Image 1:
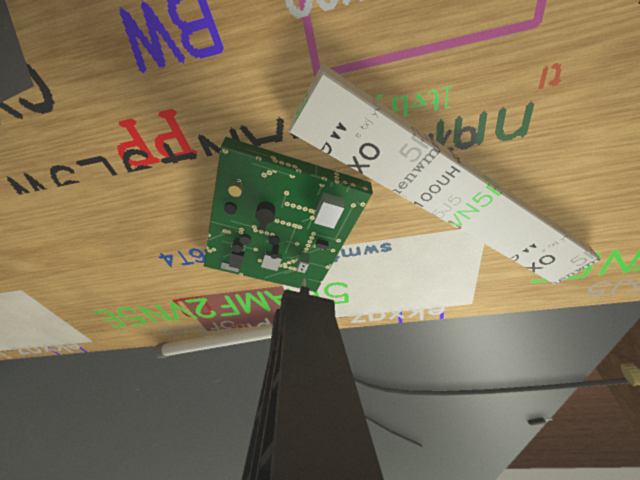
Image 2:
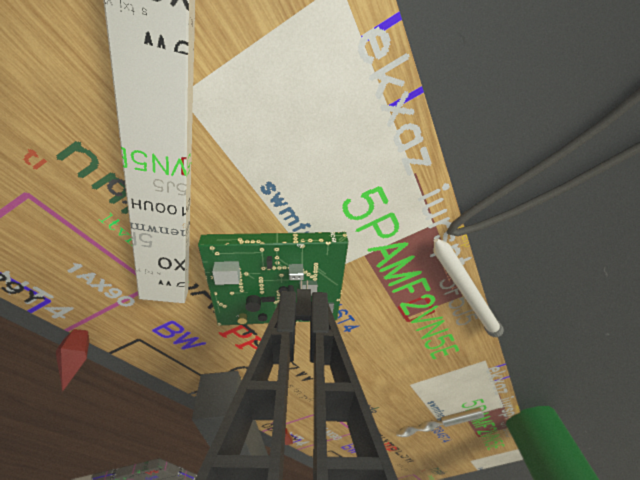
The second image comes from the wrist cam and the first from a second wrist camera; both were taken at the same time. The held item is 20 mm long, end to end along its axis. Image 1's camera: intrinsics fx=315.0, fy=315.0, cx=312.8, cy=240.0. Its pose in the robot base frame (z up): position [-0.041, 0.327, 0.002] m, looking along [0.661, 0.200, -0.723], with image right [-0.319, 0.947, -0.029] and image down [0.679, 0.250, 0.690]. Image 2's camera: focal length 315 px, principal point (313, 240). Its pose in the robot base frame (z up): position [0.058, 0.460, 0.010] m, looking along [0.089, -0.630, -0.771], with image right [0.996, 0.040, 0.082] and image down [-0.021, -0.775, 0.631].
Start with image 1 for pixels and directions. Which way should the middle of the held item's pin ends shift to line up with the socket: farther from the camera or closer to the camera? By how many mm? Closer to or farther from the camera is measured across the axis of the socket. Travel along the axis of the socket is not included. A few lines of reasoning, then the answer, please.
Image 1: tip at (303, 280), socket at (302, 268)
Image 2: tip at (304, 281), socket at (296, 277)
Let g be the gap along the axis, d the offset away from image 1's camera, and s the offset to the right in image 1
s ≈ 1.1 mm
In image 1 it looks 5.8 mm out along the axis: 0.75 g + 0.66 d = 5.8
In image 2 it looks 3.4 mm across the axis (right is positive): 0.98 d - 0.21 s = 3.4
Solving: g = 4.5 mm, d = 3.7 mm
So: Closer, 3.7 mm

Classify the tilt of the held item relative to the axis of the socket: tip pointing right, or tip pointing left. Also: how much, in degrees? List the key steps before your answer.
Tip at (303, 280)
10 mm back along its center line: (303, 298)
If it were straight, that would be at (302, 299)
The difference has a component of 0.5 px right
At about 2.35 px/mm, that's 0.5 / 2.35 = 0.2 mm
Its back end leans asin(0.2 / 10) = 1° that way, so its tip points left
So: Left, 1°
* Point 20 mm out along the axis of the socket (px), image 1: (299, 305)
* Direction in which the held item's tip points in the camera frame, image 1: [0.00, -0.63, 0.78]
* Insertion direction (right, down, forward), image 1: [0.03, -0.69, 0.72]
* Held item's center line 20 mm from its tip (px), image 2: (303, 317)
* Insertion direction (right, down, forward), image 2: [-0.08, -0.63, 0.77]
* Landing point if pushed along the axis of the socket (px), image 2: (303, 274)
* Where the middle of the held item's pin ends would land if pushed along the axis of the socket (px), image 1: (304, 273)

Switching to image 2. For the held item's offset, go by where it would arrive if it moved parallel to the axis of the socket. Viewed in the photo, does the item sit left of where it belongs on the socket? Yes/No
No
